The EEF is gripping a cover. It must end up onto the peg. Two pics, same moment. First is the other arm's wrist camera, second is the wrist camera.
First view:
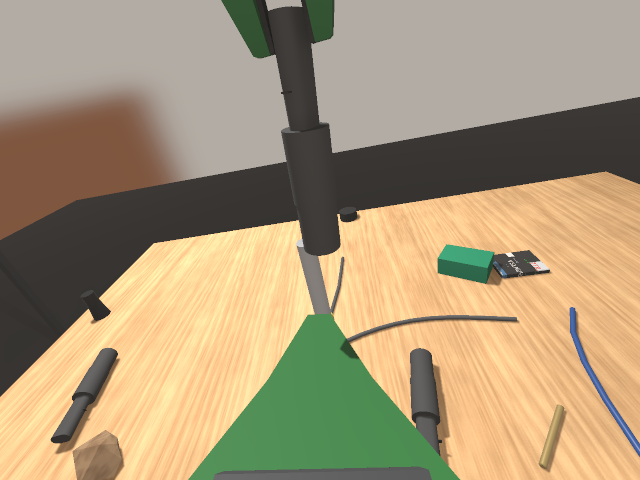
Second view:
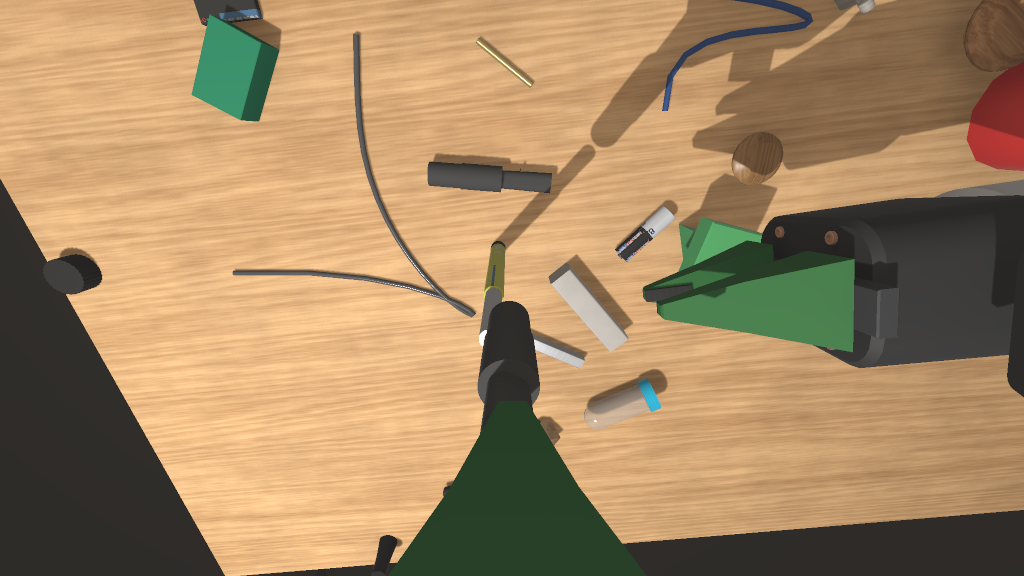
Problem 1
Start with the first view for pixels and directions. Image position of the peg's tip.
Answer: (305, 242)

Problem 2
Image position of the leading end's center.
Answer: (322, 246)

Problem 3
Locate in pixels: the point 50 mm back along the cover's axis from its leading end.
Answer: (306, 139)

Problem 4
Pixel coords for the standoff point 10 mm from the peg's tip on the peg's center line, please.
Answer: (301, 224)

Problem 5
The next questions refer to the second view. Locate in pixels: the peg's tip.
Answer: (489, 339)

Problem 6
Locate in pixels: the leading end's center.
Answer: (509, 319)

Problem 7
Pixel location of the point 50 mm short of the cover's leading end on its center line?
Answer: (508, 379)

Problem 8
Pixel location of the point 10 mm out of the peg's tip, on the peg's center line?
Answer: (488, 350)

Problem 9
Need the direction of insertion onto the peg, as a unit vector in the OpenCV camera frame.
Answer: [-0.01, -0.36, 0.93]

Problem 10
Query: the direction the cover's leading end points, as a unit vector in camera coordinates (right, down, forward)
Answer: [-0.01, -0.31, 0.95]

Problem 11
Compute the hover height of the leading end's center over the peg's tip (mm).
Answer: 2.0 mm

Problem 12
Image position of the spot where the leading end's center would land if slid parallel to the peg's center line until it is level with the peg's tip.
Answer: (509, 317)

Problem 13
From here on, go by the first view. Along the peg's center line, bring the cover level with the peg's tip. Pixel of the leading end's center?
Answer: (323, 249)

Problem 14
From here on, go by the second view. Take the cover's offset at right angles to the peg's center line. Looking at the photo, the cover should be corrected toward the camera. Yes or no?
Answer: No

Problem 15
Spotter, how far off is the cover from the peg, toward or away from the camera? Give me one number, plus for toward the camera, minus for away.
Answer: +11.0 mm

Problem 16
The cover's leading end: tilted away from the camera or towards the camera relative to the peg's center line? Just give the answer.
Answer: away
